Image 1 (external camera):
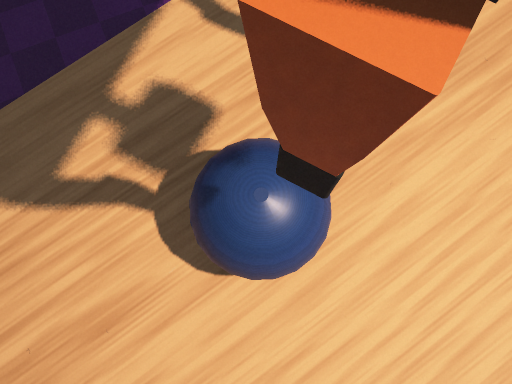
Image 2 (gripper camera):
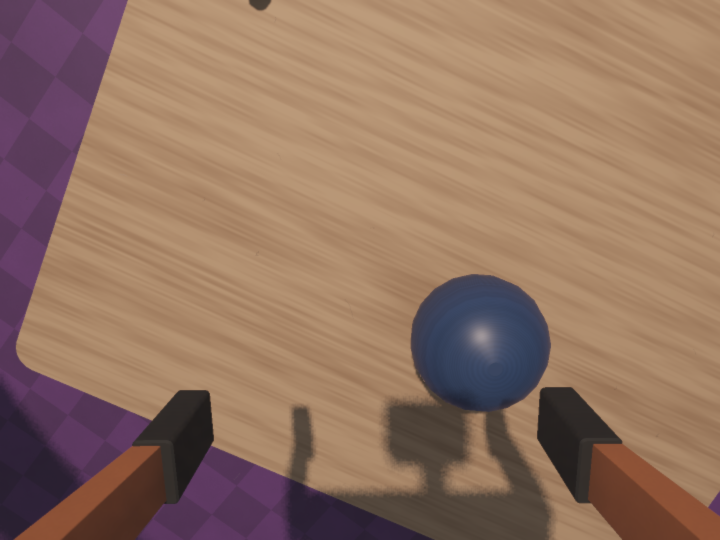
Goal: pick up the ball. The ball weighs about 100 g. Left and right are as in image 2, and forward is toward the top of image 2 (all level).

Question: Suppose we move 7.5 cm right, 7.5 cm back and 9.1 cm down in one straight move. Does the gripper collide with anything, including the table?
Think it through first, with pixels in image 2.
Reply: Path of the gripper's tip: (373, 415) to (516, 461)
Height above the table: 13.5 cm to 4.4 cm
Nothing is in the way.
Answer: No.

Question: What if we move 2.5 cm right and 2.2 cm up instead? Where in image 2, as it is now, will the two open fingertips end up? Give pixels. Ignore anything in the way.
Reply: (281, 461) and (669, 460)

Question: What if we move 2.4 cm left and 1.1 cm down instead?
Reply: (150, 398) and (450, 396)

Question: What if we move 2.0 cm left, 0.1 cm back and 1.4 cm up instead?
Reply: (122, 444) and (480, 442)

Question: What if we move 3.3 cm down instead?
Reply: (242, 370) and (506, 368)
